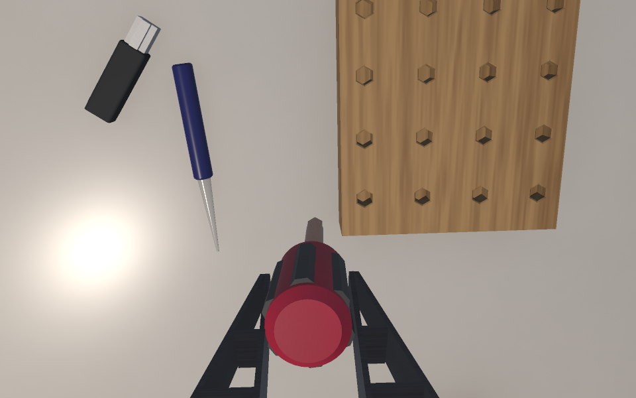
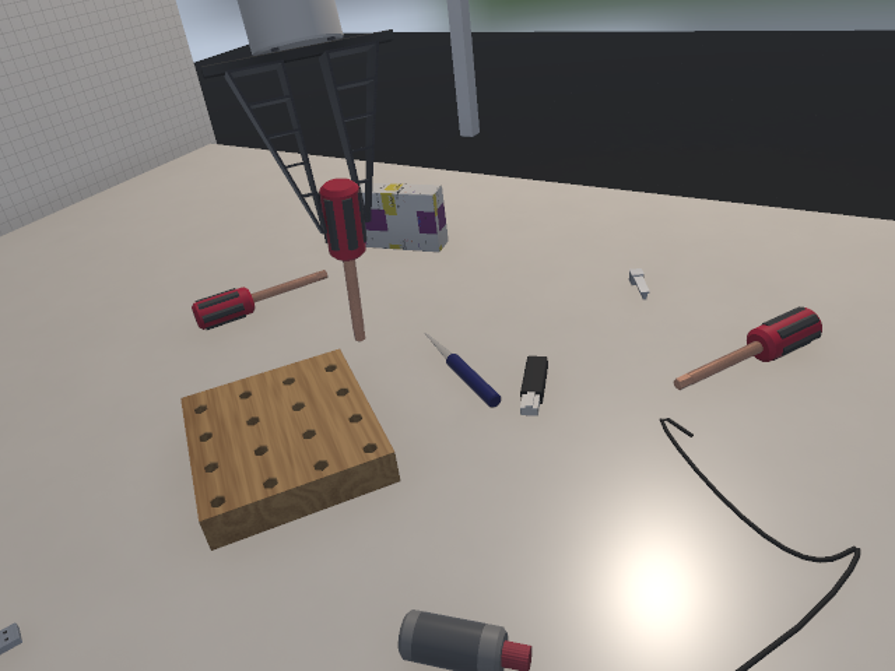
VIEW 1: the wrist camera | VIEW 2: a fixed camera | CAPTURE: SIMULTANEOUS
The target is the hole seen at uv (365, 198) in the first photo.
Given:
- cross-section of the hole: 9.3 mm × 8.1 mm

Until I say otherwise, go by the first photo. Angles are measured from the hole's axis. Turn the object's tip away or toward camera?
toward

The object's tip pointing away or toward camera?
away

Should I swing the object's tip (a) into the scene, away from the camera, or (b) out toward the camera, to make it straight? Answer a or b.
b

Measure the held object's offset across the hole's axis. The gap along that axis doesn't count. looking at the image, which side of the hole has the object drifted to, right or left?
left

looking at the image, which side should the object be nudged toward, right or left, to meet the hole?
right

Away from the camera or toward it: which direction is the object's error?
Away from the camera.

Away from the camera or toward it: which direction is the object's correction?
Toward the camera.

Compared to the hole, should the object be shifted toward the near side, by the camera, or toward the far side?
Toward the near side, 4.7 mm.
